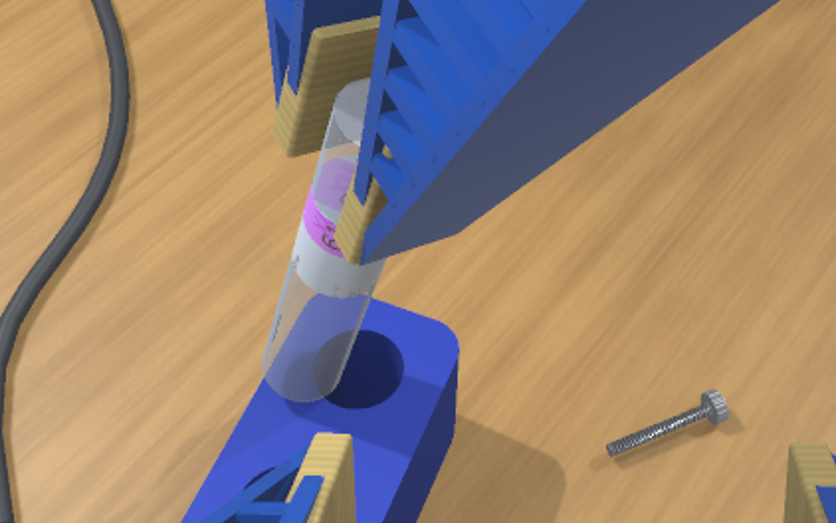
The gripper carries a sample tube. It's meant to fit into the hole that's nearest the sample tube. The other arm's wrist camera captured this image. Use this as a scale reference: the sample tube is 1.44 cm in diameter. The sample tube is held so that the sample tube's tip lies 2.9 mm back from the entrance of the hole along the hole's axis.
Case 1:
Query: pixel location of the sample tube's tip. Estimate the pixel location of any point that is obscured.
(301, 369)

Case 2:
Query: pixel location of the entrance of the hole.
(358, 368)

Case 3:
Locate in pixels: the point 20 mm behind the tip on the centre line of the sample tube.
(320, 310)

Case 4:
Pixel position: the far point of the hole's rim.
(353, 330)

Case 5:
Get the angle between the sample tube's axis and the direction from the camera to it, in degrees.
31

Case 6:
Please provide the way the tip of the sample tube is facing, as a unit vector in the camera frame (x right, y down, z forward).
[-0.32, 0.61, 0.72]

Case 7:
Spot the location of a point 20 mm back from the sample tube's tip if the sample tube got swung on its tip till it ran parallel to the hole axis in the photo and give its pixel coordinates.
(292, 310)

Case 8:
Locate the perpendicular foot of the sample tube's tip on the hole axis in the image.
(357, 360)

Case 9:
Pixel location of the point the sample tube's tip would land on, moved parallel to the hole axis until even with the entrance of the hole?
(302, 376)

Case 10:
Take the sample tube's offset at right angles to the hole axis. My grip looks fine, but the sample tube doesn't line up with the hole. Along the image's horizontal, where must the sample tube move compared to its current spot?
To the right of it.

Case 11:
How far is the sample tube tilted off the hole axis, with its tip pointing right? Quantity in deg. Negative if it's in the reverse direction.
-13

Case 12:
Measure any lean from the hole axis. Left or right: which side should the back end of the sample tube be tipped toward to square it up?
Left
